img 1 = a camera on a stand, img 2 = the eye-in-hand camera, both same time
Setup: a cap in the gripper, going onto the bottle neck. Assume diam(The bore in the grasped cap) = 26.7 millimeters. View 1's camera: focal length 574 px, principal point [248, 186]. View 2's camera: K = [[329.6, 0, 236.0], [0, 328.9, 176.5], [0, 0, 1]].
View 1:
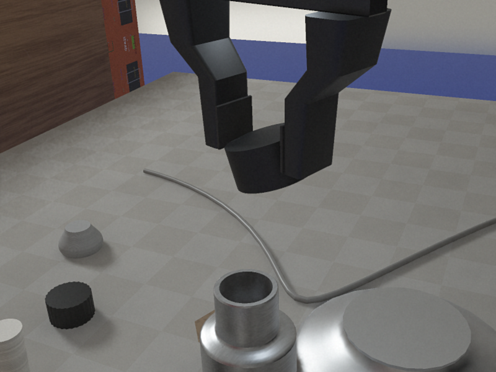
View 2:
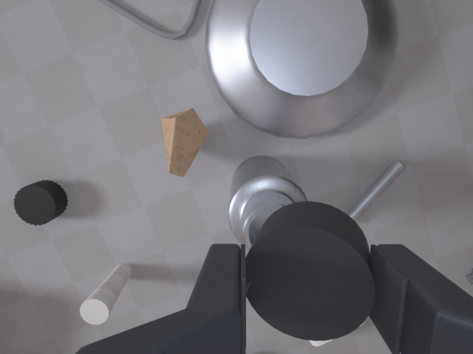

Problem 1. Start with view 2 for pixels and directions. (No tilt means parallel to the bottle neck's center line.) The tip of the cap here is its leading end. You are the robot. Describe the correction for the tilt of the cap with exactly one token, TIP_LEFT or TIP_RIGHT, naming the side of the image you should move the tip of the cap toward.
TIP_LEFT
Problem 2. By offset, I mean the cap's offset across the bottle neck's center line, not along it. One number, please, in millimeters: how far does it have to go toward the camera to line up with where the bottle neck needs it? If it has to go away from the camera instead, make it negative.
-9.9 mm
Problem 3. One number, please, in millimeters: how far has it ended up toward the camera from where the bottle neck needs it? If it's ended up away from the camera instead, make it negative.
+9.9 mm
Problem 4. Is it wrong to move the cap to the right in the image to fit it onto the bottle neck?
Yes
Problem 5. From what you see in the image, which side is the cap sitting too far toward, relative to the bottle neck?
The right
